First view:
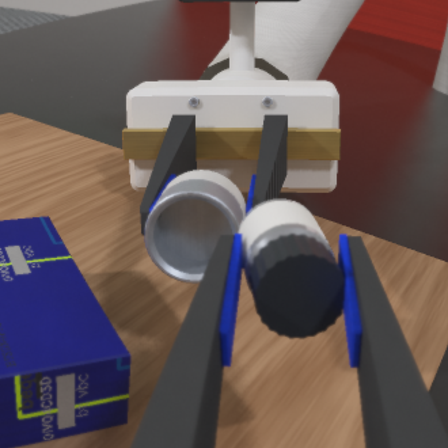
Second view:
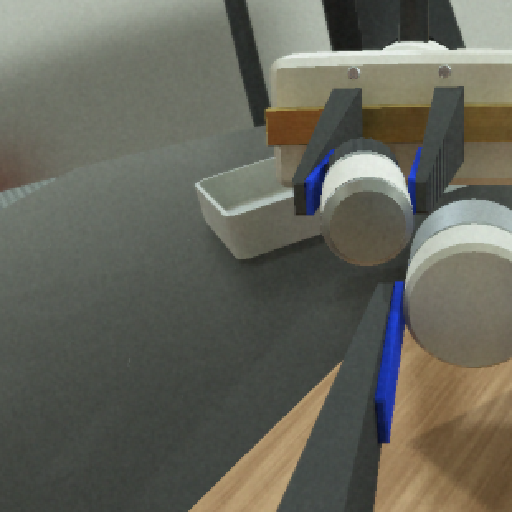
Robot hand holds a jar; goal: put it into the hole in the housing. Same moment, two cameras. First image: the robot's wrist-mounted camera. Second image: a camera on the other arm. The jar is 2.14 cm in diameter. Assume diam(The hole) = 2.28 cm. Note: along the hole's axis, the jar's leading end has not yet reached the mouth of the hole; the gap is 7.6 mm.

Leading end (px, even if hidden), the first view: (277, 234)
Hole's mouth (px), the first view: (192, 239)
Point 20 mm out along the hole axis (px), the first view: (181, 267)
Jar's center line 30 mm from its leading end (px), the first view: (295, 282)
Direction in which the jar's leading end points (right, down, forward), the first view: [-0.19, -0.39, 0.90]
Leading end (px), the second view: (367, 226)
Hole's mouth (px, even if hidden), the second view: (473, 258)
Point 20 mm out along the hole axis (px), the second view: (473, 222)
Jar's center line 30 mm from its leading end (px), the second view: (363, 183)
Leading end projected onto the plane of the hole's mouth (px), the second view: (363, 240)
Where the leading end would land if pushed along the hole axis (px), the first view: (277, 225)

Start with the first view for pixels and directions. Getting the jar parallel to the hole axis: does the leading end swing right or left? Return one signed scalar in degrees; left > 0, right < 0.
-8.9

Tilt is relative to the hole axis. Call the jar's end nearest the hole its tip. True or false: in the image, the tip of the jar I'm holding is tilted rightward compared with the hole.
False

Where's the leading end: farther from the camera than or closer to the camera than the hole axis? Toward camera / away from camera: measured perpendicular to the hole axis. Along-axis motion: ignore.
Closer

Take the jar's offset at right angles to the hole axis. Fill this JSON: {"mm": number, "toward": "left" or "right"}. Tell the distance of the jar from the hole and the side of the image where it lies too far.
{"mm": 22, "toward": "right"}

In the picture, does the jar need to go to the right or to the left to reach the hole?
It needs to go to the left.
